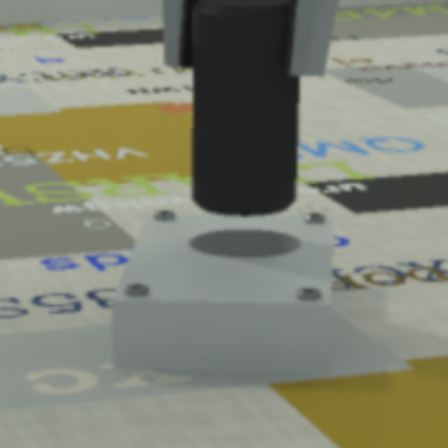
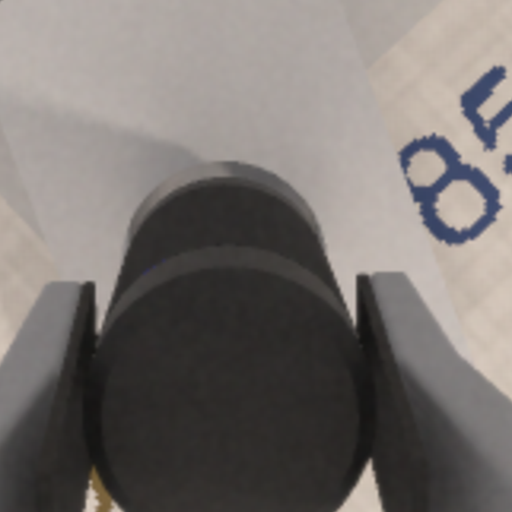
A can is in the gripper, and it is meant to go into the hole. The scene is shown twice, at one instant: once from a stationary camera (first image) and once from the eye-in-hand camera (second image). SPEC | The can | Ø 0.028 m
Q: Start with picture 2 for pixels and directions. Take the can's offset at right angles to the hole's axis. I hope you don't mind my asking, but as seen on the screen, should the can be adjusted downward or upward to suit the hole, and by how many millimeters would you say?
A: Downward, 1.1 mm

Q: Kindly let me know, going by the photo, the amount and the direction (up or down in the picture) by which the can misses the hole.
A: Up, 1.1 mm
